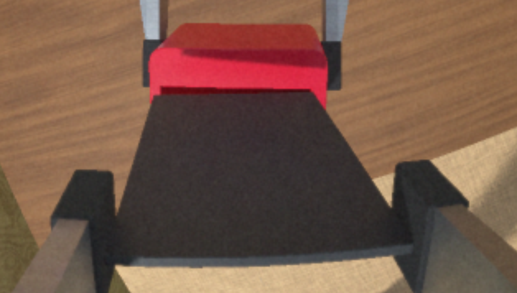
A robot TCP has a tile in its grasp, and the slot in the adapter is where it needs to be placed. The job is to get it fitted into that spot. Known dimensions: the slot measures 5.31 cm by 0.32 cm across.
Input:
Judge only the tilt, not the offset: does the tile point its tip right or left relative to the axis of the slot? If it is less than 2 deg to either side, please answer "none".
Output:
Left
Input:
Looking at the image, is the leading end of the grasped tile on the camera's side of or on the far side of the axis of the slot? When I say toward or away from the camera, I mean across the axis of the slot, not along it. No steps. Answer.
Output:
Camera's side
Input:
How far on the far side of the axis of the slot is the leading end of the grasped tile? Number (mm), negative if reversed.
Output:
-2.7
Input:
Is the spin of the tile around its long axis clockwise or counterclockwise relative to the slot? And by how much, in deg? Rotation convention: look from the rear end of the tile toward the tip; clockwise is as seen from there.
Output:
0 deg
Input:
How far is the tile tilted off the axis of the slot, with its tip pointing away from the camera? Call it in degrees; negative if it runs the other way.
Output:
2
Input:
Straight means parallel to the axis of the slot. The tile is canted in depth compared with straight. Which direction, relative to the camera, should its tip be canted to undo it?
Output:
Toward the camera
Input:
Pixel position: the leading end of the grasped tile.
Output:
(234, 96)
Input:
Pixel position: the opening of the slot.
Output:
(235, 92)
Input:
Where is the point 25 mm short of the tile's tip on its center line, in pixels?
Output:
(238, 121)
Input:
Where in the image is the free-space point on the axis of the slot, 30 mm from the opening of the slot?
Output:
(228, 120)
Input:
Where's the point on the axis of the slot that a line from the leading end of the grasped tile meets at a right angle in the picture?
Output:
(232, 104)
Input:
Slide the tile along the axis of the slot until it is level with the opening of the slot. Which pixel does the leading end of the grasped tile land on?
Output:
(236, 85)
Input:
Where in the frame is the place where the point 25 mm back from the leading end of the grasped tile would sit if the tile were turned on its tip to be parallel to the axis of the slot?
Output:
(227, 122)
